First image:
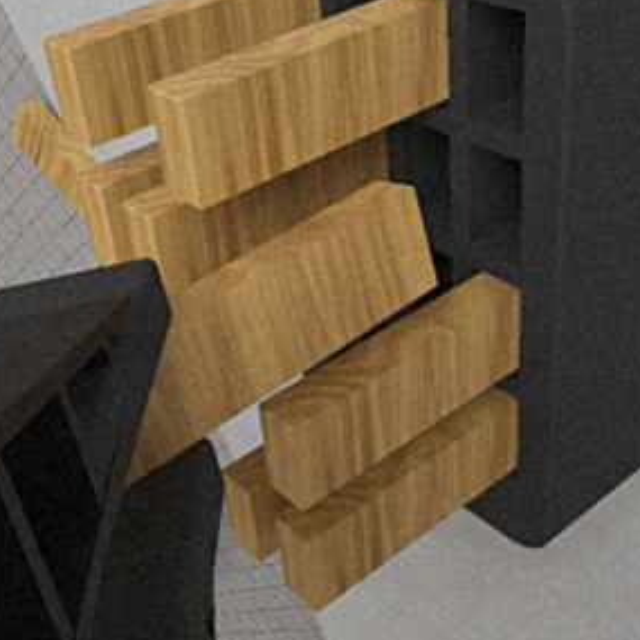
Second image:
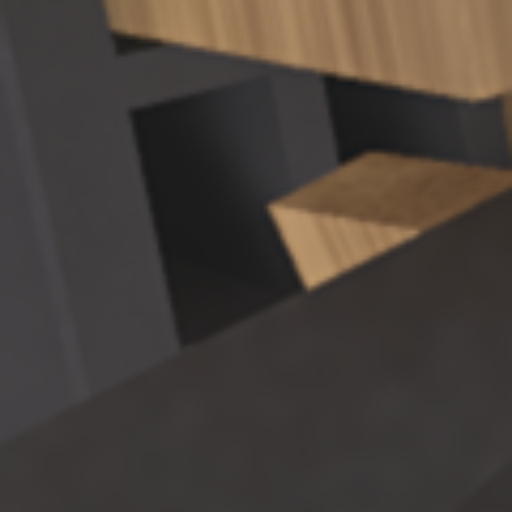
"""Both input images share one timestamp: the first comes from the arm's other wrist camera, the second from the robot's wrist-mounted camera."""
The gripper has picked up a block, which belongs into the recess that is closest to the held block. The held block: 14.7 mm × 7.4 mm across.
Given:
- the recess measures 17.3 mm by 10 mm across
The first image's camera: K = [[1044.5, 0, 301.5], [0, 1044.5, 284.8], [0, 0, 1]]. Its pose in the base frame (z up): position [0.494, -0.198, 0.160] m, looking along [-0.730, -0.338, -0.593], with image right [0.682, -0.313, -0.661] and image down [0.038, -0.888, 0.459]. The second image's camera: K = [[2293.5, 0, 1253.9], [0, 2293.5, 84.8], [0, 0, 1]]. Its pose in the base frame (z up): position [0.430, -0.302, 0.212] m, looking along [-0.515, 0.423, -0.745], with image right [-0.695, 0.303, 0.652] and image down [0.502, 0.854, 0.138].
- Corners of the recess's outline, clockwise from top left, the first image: [468, 141], [522, 161], [520, 268], [469, 245]
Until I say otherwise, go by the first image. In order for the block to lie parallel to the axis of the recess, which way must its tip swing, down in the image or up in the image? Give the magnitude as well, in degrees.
Down, 3°
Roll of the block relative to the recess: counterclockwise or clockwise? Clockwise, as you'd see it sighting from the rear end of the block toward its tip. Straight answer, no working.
Counterclockwise
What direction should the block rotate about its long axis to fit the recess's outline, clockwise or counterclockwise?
Clockwise
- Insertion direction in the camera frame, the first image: [0.77, -0.41, 0.49]
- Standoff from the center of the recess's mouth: 16.3 mm
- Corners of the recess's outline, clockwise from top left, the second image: [128, 110], [269, 74], [315, 303], [179, 349]
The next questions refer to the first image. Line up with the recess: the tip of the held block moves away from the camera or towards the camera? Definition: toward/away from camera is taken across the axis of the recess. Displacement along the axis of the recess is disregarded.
Away
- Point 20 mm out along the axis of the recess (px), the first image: [394, 260]
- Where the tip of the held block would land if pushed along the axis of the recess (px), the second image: [244, 240]
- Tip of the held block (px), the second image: [362, 276]
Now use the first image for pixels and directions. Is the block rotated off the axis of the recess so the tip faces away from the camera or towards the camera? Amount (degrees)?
Towards, 2°
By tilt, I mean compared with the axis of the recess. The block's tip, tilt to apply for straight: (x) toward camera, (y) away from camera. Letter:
y
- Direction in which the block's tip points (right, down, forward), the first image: [0.76, -0.46, 0.46]
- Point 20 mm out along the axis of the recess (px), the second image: [372, 252]
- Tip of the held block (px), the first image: [408, 231]
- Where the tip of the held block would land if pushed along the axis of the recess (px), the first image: [490, 188]
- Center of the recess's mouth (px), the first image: [494, 205]
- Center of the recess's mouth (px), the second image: [225, 210]
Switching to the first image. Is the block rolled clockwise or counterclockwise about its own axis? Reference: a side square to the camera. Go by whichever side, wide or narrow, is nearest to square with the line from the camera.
Clockwise
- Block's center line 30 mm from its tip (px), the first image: [234, 337]
